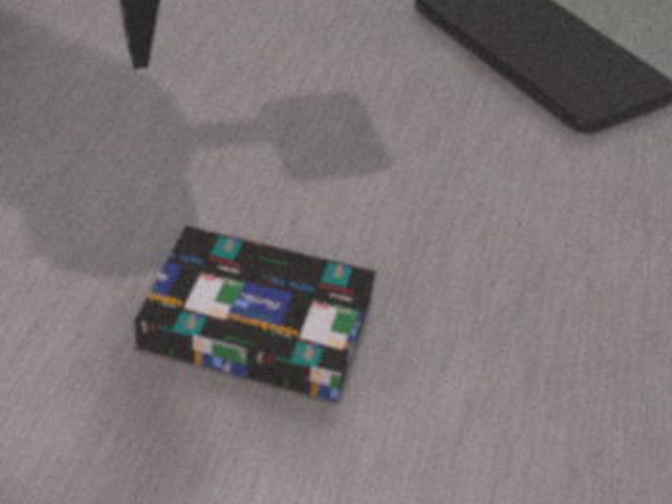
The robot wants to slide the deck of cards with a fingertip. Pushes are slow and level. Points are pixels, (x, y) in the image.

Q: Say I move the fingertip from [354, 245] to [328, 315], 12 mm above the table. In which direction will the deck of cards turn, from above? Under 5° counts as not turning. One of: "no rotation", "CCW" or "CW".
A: CW

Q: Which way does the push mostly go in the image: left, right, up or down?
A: down
